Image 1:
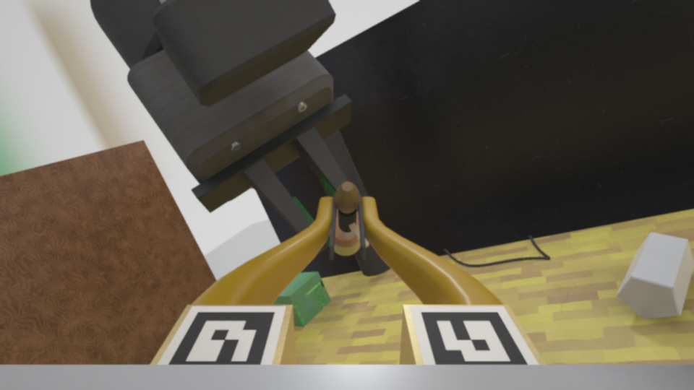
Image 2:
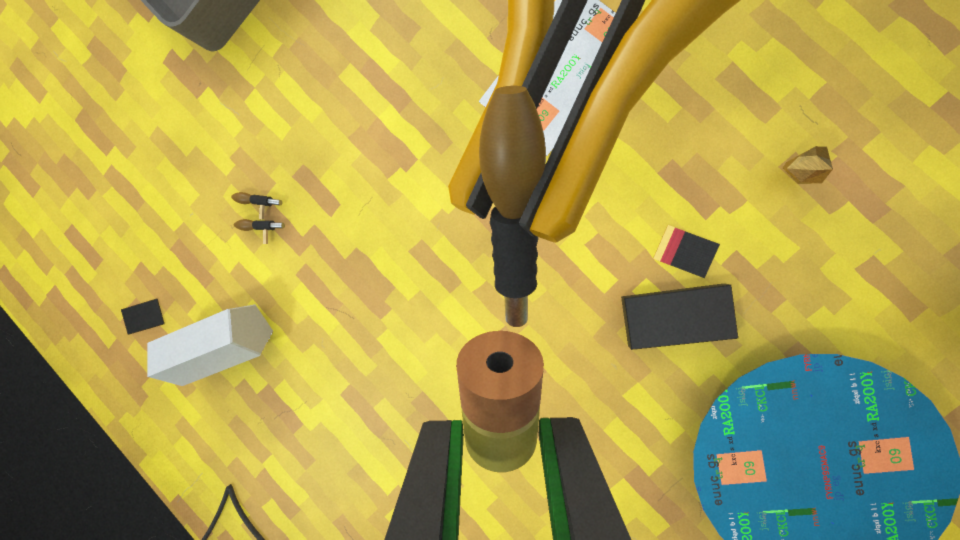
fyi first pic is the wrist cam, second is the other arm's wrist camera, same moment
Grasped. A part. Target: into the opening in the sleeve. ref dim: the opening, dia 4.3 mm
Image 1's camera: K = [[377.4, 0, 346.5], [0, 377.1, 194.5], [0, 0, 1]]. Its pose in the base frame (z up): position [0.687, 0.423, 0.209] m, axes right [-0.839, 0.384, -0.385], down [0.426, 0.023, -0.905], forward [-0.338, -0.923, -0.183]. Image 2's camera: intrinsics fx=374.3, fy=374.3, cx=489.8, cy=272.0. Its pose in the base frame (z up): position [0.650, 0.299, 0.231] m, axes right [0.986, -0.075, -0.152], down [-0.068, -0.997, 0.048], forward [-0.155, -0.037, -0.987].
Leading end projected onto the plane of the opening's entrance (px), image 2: (516,339)
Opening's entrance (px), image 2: (499,361)
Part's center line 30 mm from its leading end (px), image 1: (347,195)
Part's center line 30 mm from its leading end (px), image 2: (512,142)
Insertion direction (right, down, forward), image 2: [0.02, 0.81, 0.59]
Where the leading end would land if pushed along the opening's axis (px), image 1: (347,236)
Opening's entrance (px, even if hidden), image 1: (345,223)
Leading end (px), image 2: (516,319)
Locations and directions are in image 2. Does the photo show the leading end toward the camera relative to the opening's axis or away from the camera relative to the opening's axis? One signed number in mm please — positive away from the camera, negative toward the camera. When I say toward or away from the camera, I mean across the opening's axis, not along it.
5
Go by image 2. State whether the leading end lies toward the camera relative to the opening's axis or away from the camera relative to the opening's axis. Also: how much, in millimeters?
Away, 5 mm
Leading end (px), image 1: (347,232)
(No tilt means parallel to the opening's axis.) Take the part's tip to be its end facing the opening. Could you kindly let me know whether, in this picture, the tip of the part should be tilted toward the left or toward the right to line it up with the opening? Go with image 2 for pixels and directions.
The tip should be tilted toward the left.
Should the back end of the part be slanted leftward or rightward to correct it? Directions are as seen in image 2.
It should be slanted rightward.
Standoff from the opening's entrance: 5 mm
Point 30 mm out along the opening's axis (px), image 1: (345,191)
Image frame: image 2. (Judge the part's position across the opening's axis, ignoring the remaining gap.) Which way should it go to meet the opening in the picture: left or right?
Left
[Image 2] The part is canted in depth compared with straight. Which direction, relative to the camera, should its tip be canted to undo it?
Toward the camera
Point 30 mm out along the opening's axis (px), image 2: (497,192)
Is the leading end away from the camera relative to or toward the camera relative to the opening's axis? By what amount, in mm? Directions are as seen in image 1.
Toward, 6 mm
